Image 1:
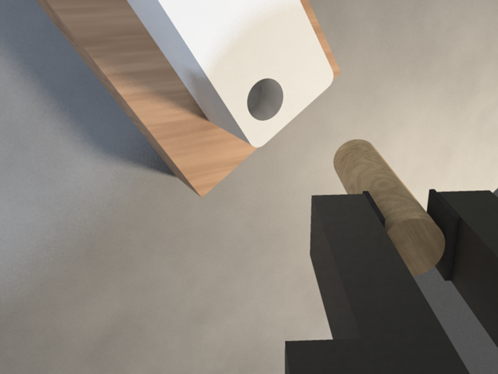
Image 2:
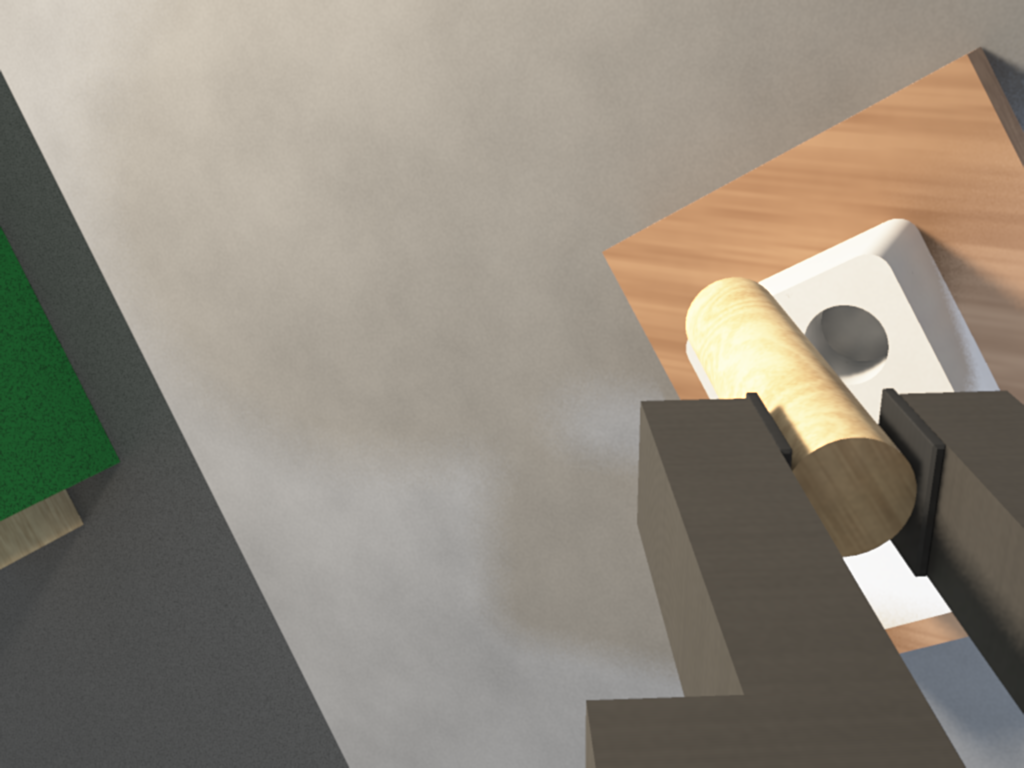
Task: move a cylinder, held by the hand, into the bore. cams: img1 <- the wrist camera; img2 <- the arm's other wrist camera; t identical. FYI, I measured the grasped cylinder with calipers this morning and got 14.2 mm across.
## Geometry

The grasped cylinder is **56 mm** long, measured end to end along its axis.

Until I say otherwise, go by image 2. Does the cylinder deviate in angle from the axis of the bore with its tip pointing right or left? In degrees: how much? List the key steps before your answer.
Tip at [732, 322]
50 mm back along its center line: [830, 471]
If it were straight, that would be at [606, 439]
The difference has a component of 212.3 px right
At about 8.81 px/mm, that's 212.3 / 8.81 = 24.1 mm
Its rear end leans asin(24.1 / 50) = 29° that way, so its tip points left
Final answer: 29° left
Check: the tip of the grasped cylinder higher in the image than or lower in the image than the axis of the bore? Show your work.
Tip at [732, 322], bore at [845, 345]
Gap along the axis ≈ 36.1 mm
Pushed straight in, it lands at [790, 268]
Its miss has a component of 68.8 px up in the image
Scale that way ≈ 5.39 px/mm
Offset = 68.8 / 5.39 = 12.8 mm
Final answer: Higher
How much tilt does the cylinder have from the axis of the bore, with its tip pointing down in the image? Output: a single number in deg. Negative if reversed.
-2
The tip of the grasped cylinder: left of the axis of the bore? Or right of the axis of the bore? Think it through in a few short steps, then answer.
Tip at [732, 322], bore at [845, 345]
Gap along the axis ≈ 36.1 mm
Pushed straight in, it lands at [790, 268]
Its miss has a component of 62.4 px left
Scale that way ≈ 5.68 px/mm
Offset = 62.4 / 5.68 = 11.0 mm
Final answer: Left
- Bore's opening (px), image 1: [265, 99]
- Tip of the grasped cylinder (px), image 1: [356, 160]
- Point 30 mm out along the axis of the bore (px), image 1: [318, 121]
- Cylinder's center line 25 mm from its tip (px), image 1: [375, 191]
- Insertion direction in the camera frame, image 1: [-0.51, -0.35, 0.79]
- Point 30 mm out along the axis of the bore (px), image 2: [806, 399]
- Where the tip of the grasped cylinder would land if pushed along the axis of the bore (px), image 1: [290, 130]
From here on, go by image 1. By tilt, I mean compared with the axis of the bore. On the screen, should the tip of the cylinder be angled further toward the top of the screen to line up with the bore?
No
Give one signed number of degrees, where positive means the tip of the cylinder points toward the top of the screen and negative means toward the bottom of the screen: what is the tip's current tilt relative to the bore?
11
